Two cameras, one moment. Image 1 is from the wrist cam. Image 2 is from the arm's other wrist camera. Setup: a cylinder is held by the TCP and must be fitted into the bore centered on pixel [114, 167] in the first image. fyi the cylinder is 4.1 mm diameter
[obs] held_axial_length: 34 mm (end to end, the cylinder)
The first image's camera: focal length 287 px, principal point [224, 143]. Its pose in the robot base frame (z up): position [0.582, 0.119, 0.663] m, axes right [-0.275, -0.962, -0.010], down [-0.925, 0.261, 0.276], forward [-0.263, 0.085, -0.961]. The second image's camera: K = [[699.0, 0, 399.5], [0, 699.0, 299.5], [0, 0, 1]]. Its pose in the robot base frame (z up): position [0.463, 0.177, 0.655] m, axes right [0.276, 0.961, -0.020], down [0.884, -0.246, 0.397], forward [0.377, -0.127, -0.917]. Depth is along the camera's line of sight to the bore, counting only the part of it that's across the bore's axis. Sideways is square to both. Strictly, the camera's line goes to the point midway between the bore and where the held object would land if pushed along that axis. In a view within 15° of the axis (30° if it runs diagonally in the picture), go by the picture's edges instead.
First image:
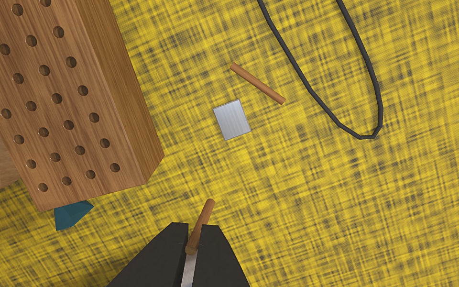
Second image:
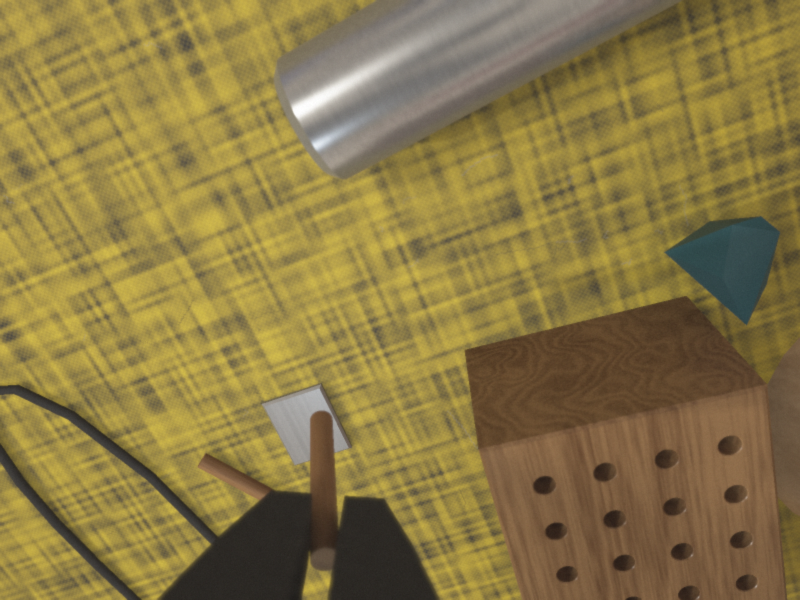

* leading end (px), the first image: [210, 202]
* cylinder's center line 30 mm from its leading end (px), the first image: [193, 243]
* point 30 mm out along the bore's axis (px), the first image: [80, 200]
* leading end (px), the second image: [321, 419]
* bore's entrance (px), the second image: [544, 485]
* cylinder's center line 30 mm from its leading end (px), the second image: [324, 538]
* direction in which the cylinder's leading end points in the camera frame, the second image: [-0.12, -0.40, 0.91]
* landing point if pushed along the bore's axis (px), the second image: [322, 414]
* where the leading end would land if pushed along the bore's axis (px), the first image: [210, 200]

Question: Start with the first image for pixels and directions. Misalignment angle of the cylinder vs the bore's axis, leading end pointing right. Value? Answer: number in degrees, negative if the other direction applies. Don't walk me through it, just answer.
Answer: 7.1

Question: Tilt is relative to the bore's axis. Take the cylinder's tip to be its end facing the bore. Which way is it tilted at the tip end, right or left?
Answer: right

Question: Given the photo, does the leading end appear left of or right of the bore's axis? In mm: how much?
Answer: right, 43.9 mm

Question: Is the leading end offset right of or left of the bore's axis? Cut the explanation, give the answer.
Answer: right
